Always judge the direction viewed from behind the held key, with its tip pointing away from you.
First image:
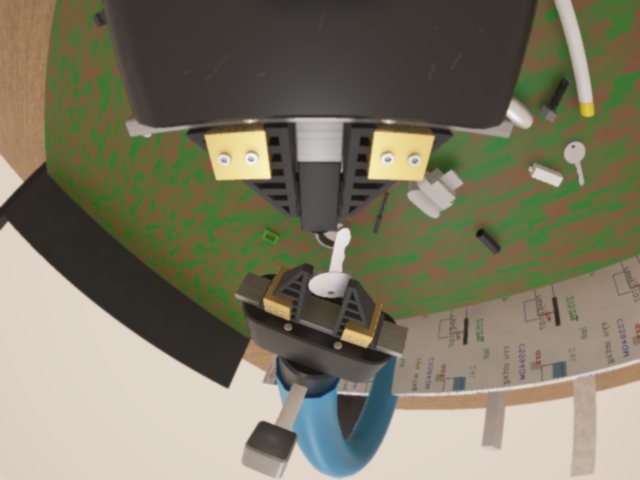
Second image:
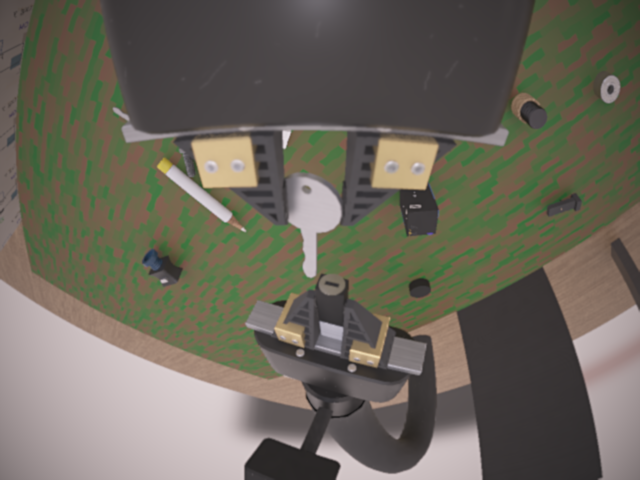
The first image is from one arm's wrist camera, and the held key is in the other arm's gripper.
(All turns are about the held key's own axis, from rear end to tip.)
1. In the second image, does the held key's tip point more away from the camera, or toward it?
Away
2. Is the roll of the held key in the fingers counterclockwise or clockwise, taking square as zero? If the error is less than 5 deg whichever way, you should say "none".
Clockwise
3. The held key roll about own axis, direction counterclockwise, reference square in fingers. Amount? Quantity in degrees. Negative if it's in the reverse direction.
-20
